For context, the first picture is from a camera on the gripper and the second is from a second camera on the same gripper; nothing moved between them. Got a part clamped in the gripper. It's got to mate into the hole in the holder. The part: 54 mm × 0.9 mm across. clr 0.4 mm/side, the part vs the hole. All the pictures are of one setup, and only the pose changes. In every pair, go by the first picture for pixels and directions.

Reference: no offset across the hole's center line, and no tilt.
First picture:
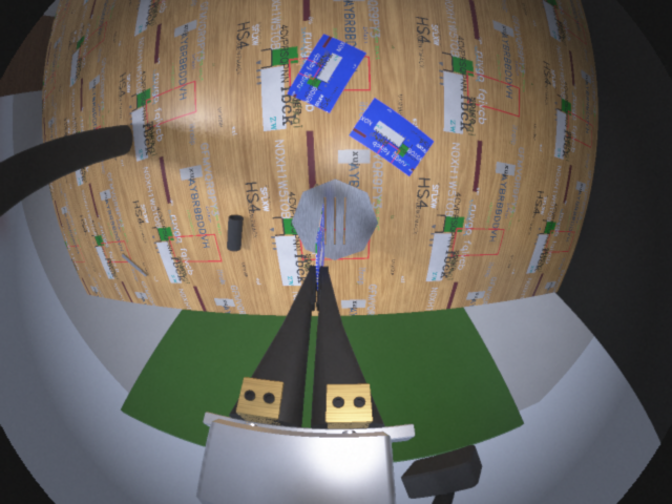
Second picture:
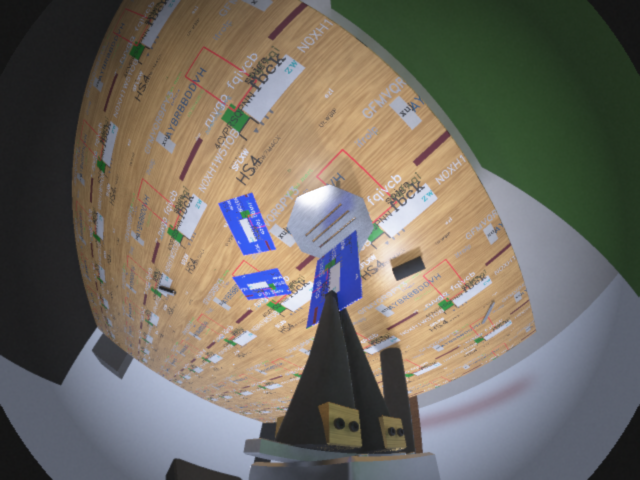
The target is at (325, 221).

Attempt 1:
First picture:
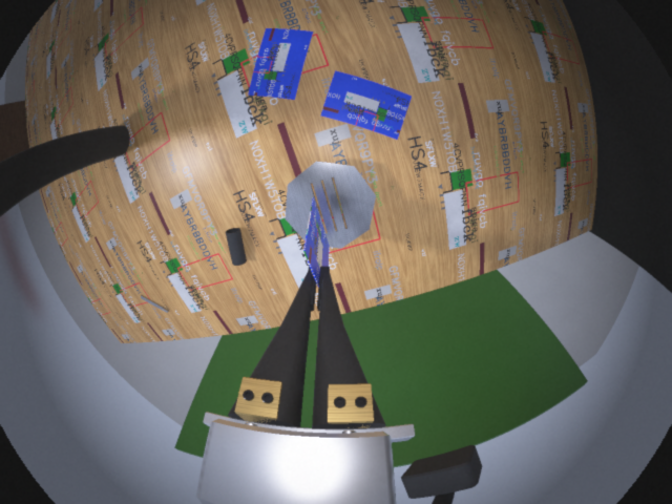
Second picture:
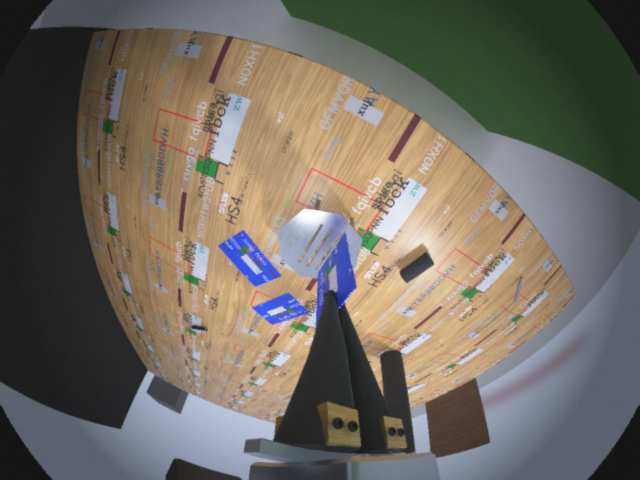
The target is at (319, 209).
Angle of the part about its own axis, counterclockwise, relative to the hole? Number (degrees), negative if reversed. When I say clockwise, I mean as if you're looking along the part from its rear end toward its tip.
-1
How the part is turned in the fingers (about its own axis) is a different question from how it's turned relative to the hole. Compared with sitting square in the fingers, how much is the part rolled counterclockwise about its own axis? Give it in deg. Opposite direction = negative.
15
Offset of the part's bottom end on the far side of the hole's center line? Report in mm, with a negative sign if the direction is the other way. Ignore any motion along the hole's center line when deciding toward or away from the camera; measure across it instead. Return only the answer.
8.7
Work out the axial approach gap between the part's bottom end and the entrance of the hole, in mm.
11.9

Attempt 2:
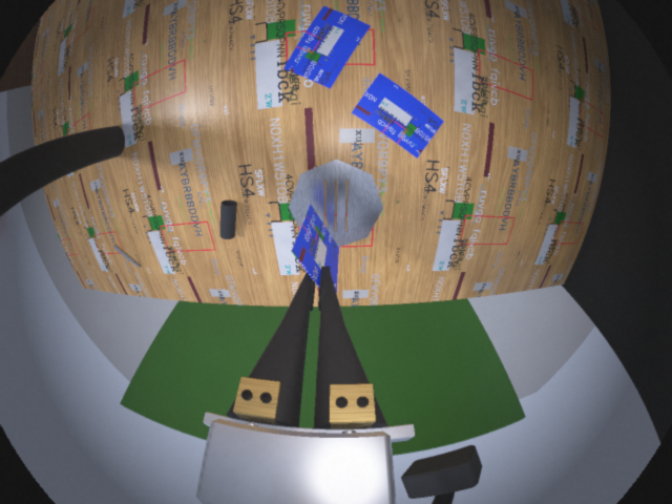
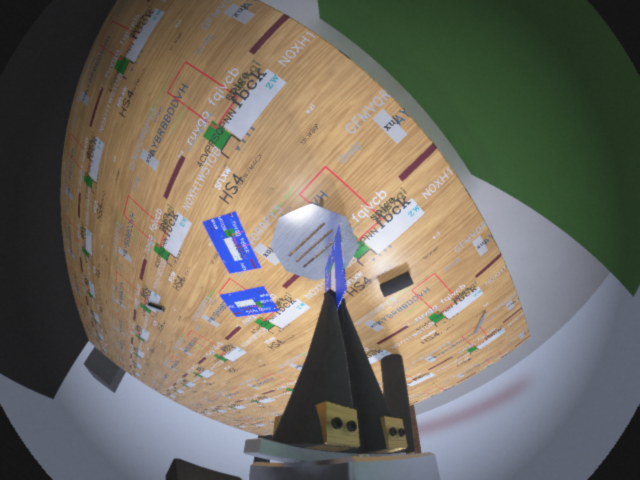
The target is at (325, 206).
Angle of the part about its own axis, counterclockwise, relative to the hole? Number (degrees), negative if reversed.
30
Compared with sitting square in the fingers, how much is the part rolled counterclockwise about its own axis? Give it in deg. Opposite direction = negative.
30
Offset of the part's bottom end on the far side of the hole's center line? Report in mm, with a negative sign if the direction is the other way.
17.1
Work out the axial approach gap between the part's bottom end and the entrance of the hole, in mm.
10.6
